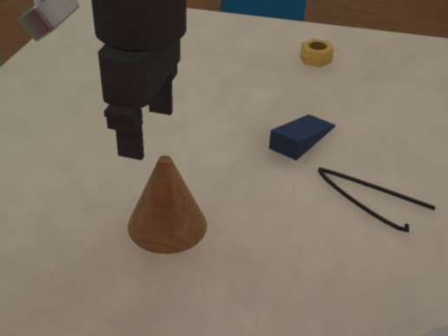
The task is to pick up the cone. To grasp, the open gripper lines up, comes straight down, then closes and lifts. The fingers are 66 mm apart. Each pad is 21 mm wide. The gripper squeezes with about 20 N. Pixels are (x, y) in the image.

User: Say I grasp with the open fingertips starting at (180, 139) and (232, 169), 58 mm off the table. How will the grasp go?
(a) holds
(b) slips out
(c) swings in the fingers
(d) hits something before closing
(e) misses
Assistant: e
